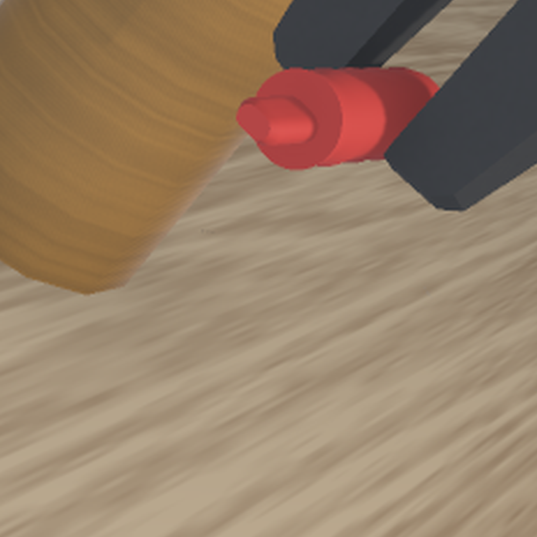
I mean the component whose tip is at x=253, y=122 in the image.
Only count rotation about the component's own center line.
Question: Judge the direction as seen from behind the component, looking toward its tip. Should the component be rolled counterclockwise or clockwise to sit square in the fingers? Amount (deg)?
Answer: clockwise, 4°
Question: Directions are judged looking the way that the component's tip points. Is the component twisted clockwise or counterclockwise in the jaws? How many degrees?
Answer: counterclockwise, 4°
